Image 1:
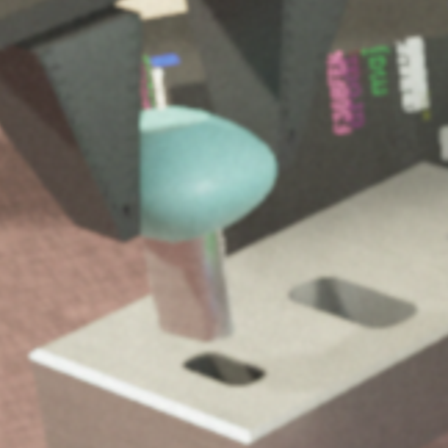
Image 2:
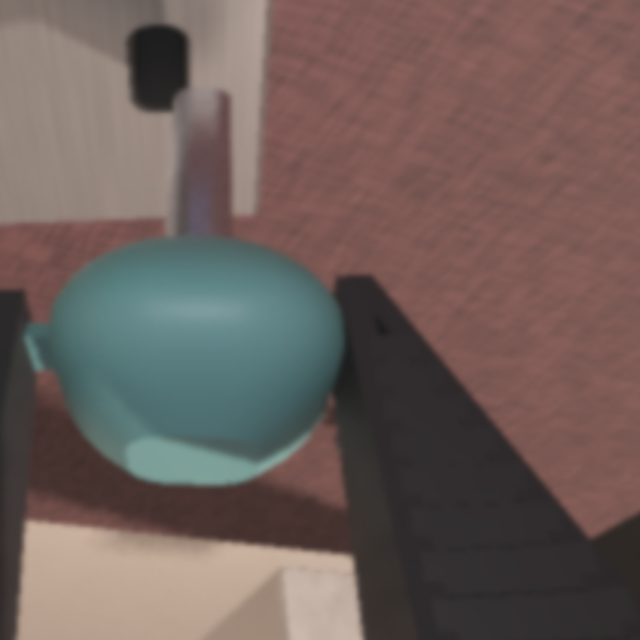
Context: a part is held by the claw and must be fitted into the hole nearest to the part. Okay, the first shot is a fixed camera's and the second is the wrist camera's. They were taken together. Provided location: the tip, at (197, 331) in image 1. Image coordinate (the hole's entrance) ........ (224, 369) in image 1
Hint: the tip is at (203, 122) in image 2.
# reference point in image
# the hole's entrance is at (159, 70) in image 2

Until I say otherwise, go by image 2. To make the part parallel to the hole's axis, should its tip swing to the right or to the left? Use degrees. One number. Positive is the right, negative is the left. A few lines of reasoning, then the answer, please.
Tip at (203, 122)
30 mm back along its center line: (197, 316)
If it were straight, that would be at (213, 305)
The difference has a component of 15.6 px to the left
At about 7.71 px/mm, that's 15.6 / 7.71 = 2.0 mm
Its rear end leans asin(2.0 / 30) = 4° that way, so its tip points to the right
=> -4

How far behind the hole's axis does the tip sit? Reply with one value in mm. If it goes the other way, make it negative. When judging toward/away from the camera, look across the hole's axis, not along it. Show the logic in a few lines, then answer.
Image 2: tip at (203, 122), hole at (159, 70)
Image 1: tip at (197, 331), hole at (224, 369)
Let g be the gap along the axis, d the offset away from image 2's camera, and s the offset to the right in image 2
s ≈ 6.9 mm
In image 2 it looks 8.1 mm out along the axis: 0.73 g + 0.69 d - 0.02 s = 8.1
In image 1 it looks -4.5 mm across the axis (right is positive): -0.64 d - 0.77 s = -4.5
Solving: g = 12.5 mm, d = -1.3 mm
=> -1.3

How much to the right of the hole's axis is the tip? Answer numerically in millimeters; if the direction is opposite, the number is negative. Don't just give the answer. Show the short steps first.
Tip at (203, 122), hole at (159, 70)
Gap along the axis ≈ 12.4 mm
Pushed straight in, it lands at (200, 64)
Its miss has a component of 41.4 px to the right
Scale that way ≈ 5.99 px/mm
Offset = 41.4 / 5.99 = 6.9 mm
=> 6.9

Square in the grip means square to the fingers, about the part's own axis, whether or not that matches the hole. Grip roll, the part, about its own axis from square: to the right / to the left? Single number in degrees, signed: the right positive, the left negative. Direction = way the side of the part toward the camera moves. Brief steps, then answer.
Across its tip, its midline runs from (176, 122) to (230, 123)
Square in the fingers, that would run from (176, 122) to (230, 123)
So it's rolled about 0°
=> 0

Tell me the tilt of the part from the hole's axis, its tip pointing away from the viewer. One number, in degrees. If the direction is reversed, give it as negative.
-6
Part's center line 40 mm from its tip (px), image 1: (168, 152)
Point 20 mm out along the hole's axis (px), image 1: (212, 286)
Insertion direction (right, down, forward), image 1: [0.03, 0.85, 0.53]
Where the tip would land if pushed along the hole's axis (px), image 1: (204, 382)
